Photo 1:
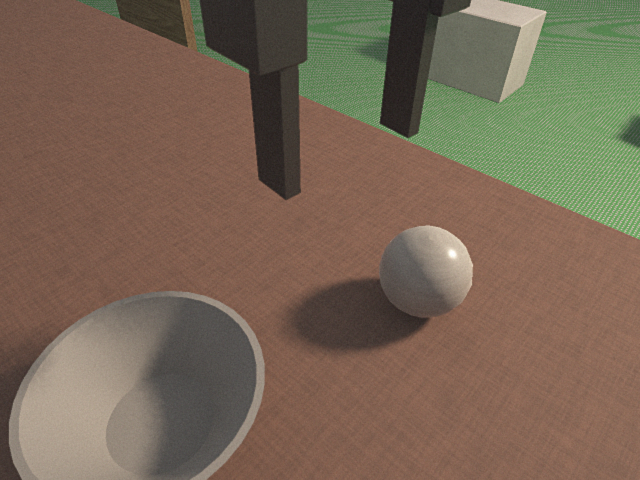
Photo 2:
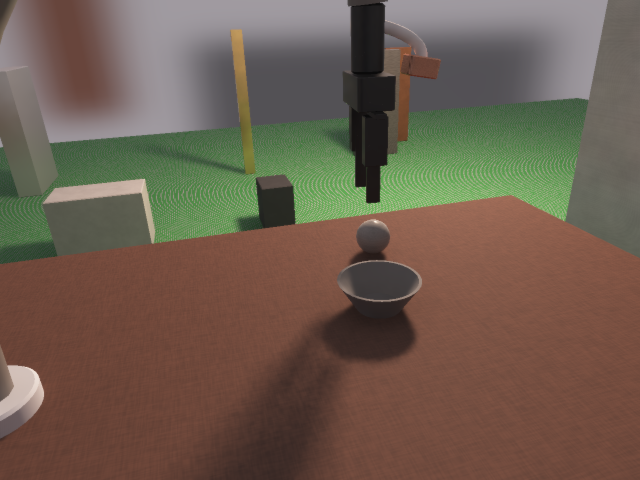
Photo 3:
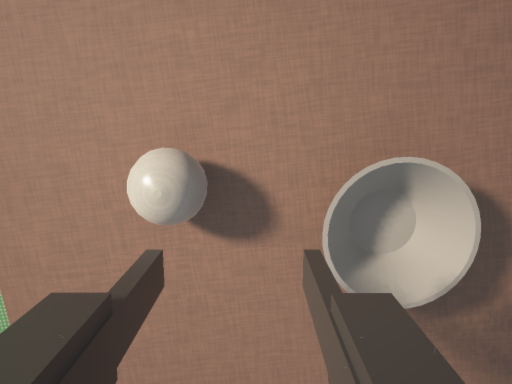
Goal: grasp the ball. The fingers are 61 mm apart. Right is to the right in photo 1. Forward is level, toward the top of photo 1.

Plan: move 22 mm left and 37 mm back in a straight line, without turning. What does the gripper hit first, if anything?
Nothing
